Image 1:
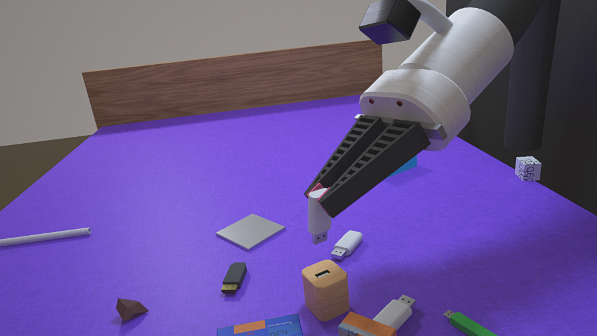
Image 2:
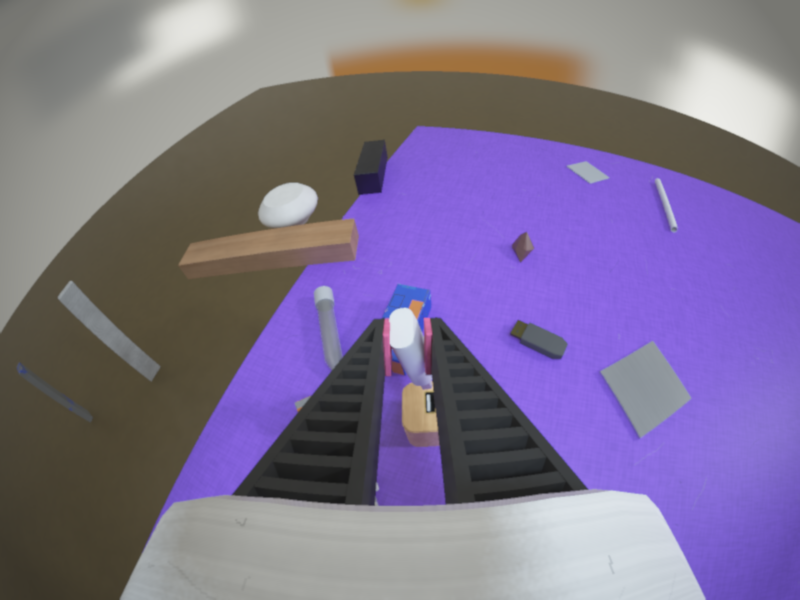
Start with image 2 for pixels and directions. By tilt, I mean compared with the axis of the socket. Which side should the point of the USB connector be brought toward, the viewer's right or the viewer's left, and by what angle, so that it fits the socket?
The viewer's left, 9°
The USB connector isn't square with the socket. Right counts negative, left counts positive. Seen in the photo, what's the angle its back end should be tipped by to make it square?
-9°
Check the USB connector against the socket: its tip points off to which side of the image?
Right
